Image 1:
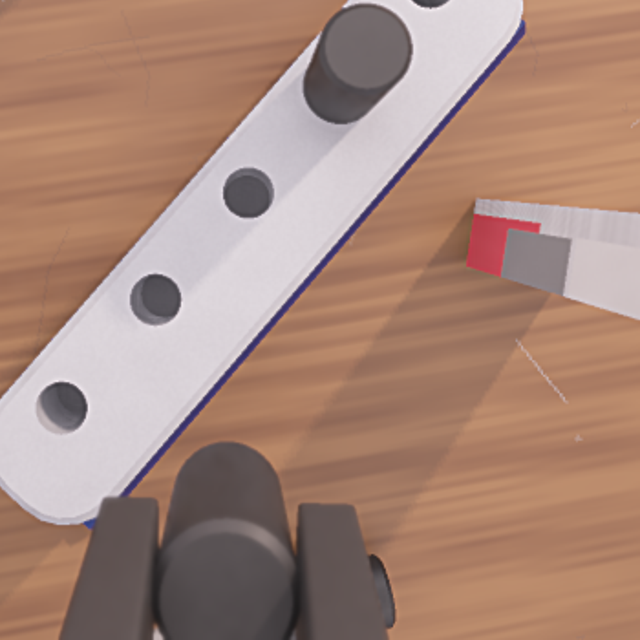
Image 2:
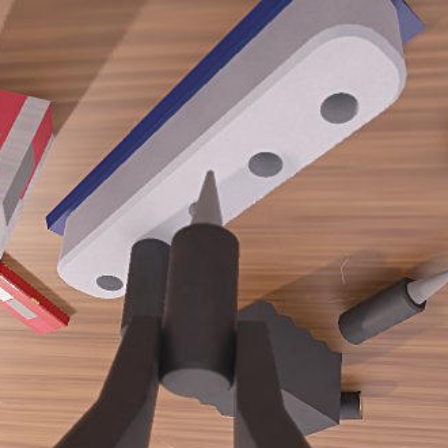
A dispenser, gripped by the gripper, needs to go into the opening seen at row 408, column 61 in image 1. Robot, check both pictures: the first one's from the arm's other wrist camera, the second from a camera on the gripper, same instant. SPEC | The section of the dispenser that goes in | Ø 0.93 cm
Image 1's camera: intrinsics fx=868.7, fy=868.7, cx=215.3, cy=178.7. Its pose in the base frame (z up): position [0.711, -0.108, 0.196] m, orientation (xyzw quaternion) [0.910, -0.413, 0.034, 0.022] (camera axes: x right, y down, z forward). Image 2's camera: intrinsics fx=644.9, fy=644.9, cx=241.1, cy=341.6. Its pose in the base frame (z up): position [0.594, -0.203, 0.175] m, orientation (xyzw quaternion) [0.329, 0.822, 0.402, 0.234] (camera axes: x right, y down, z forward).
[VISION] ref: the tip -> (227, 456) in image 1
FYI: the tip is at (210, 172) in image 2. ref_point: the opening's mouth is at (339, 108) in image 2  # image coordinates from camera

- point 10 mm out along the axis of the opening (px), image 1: (50, 418)
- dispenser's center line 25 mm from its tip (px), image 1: (227, 503)
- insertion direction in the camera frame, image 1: [0.02, 0.08, 1.00]
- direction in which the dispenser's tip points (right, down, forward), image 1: [0.02, 0.07, 1.00]
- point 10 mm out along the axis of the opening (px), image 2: (341, 135)
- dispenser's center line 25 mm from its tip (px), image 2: (204, 256)
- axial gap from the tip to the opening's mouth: 27.1 mm
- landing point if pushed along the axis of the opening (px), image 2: (215, 95)
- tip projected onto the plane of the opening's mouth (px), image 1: (228, 423)

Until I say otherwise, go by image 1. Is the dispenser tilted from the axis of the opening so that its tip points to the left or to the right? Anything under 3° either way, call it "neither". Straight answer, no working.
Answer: neither

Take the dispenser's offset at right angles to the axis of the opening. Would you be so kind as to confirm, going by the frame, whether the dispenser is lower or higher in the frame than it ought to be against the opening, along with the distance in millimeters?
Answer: Lower, 2.8 mm

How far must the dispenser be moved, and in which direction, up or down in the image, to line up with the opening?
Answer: 2.8 mm up

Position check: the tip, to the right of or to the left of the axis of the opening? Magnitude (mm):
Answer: right, 32.8 mm

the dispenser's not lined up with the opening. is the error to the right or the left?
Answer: to the right
